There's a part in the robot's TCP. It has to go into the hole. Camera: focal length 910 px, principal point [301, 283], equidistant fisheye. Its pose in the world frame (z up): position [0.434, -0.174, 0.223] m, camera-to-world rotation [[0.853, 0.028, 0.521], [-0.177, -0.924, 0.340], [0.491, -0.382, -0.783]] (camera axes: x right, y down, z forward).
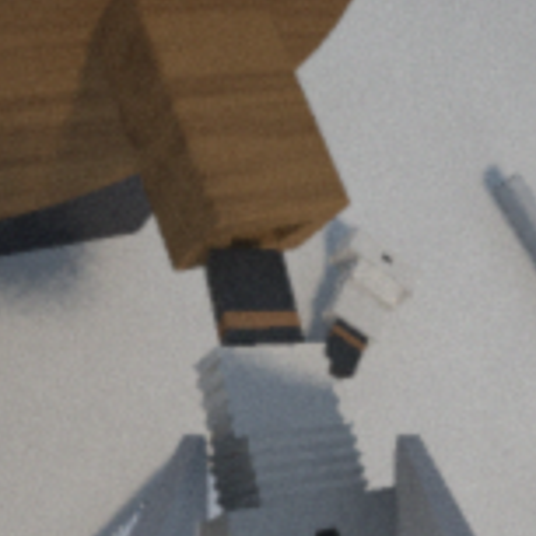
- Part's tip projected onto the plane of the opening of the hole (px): [233, 245]
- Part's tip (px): [238, 257]

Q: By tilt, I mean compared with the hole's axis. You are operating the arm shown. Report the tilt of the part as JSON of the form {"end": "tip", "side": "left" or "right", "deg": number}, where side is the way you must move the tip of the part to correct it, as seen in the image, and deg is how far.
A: {"end": "tip", "side": "left", "deg": 7}

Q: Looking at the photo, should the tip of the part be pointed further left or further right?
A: It should be pointed further left.
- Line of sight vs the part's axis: 67 degrees
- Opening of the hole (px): [262, 238]

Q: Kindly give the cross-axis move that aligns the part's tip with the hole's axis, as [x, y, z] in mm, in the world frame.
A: [4.5, 1.0, 1.1]

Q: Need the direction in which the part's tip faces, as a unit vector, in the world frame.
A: [-0.04, 1.00, -0.03]

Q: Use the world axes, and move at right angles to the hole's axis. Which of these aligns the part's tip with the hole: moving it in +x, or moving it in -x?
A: +x
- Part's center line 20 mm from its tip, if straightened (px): [286, 384]
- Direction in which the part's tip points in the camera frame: [-0.23, -0.91, 0.35]
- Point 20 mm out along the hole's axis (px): [311, 362]

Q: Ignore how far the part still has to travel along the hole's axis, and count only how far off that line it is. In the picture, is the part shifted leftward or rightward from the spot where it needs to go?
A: It's shifted leftward.

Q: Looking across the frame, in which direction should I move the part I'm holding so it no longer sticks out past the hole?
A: To the right.

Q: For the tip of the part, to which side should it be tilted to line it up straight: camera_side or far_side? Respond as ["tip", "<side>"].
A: ["tip", "camera_side"]

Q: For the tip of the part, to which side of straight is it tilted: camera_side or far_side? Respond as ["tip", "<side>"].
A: ["tip", "far_side"]
